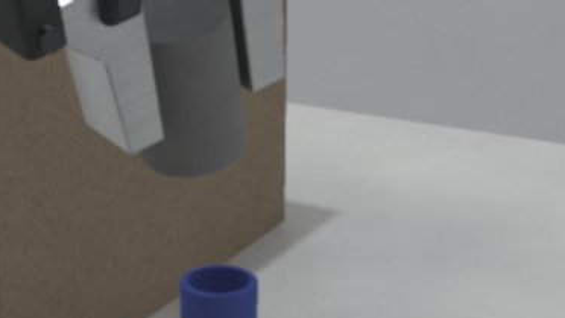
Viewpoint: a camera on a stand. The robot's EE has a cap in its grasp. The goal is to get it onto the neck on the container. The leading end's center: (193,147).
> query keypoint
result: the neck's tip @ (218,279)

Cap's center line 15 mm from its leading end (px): (183,75)
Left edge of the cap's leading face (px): (140,152)
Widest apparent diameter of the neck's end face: 78 px
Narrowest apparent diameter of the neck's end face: 32 px
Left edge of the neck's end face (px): (179,280)
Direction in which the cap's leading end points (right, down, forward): [0.10, 0.75, 0.65]
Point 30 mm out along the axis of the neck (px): (218,124)
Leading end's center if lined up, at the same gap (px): (218,152)
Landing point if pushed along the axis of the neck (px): (194,273)
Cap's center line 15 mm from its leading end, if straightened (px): (193,66)

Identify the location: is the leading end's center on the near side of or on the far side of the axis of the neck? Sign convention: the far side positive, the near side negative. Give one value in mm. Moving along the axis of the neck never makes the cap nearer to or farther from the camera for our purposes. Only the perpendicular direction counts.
3

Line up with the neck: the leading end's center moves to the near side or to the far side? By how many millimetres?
Near side, 3 mm

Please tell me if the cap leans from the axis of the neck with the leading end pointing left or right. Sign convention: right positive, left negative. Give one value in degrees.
7

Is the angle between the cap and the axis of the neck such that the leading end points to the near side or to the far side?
Far side

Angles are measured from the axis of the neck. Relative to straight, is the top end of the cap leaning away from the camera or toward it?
It leans 13 degrees toward the camera.
